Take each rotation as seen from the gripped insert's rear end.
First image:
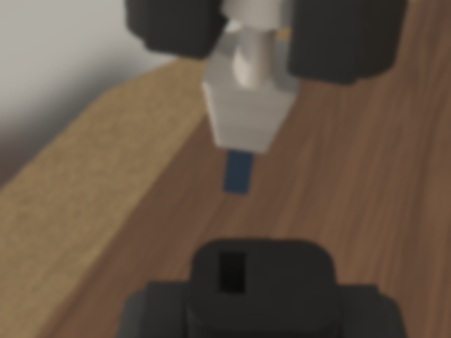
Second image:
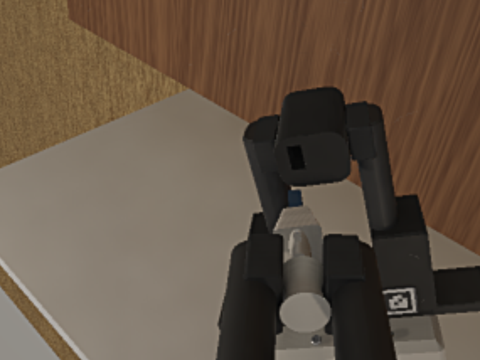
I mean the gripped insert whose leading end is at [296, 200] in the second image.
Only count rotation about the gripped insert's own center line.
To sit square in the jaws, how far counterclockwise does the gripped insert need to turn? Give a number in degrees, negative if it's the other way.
-8

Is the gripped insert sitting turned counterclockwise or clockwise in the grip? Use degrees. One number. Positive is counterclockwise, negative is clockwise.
8
